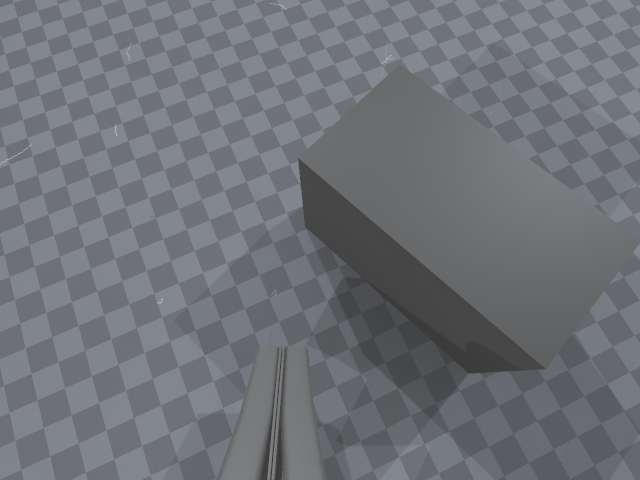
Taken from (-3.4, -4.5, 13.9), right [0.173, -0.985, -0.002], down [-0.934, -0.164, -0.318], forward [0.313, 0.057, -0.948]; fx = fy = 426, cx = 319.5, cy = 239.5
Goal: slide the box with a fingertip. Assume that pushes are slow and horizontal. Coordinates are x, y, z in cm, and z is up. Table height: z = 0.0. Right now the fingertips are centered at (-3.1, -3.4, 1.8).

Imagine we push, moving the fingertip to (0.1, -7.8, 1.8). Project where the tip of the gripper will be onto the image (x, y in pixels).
(453, 277)

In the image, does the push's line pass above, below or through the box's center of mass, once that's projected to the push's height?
Below it

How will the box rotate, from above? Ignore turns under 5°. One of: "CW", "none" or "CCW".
CCW

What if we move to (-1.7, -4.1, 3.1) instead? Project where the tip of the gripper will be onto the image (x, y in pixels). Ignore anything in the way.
(317, 312)
